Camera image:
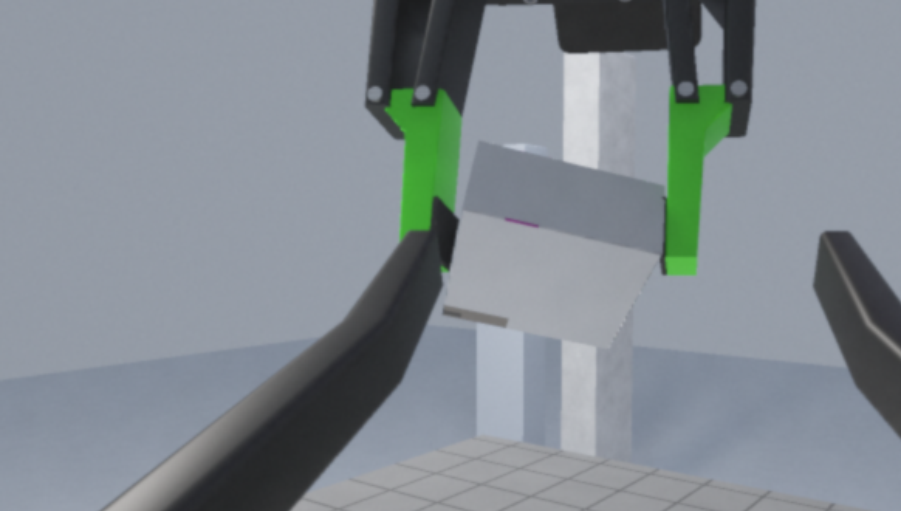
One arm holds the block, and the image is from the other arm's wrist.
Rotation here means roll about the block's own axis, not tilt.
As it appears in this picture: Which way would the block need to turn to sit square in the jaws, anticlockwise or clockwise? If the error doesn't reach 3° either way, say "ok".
anticlockwise
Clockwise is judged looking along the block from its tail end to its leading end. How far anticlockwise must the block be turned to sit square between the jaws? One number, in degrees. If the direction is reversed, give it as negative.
-19.9
